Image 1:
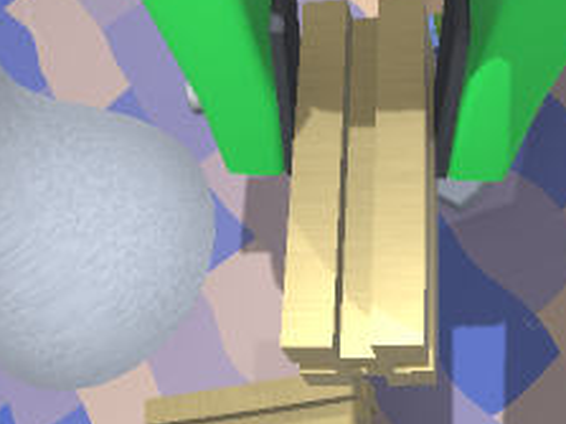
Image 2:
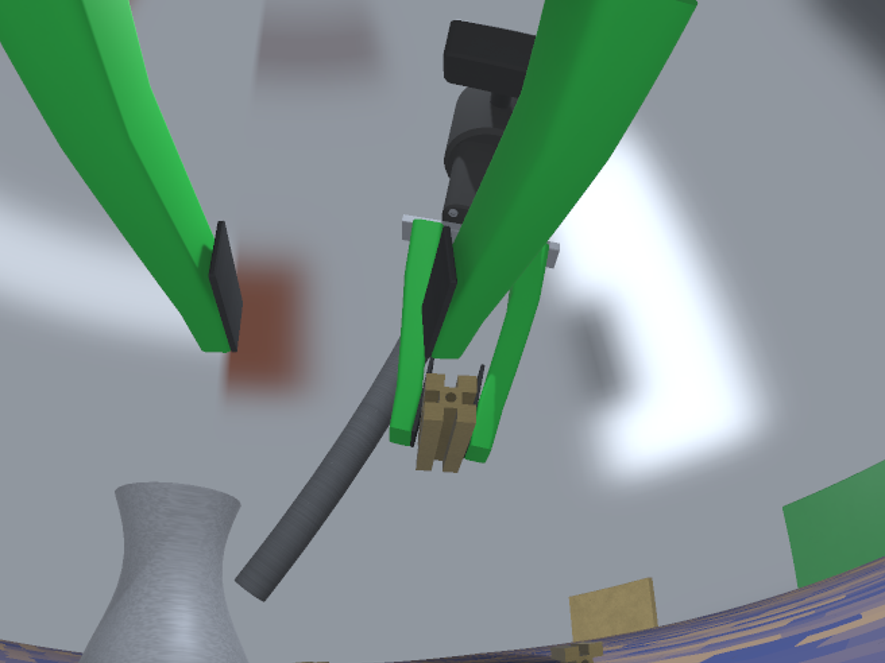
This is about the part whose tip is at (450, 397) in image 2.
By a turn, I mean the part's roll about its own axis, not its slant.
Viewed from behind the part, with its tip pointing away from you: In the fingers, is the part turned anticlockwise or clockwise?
Clockwise
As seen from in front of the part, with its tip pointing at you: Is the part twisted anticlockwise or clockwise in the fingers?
Anticlockwise
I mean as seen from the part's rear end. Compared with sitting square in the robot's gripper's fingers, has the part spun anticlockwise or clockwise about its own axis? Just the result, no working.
Clockwise
